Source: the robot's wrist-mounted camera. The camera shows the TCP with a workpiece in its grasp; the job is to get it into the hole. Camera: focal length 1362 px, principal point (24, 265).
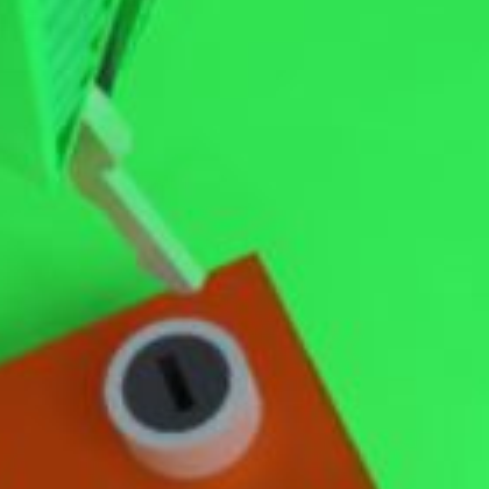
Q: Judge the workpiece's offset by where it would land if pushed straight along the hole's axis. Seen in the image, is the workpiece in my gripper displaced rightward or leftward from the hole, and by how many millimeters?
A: Rightward, 5.8 mm

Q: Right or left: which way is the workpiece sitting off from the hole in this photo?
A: right

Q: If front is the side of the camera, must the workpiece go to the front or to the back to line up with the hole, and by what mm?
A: To the front, 6.6 mm.

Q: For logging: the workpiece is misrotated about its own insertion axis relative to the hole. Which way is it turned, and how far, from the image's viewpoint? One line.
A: counterclockwise 39 degrees

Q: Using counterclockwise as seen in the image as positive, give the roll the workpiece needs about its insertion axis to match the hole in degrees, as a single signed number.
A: -39

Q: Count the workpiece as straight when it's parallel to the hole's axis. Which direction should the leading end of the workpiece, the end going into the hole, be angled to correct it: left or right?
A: left
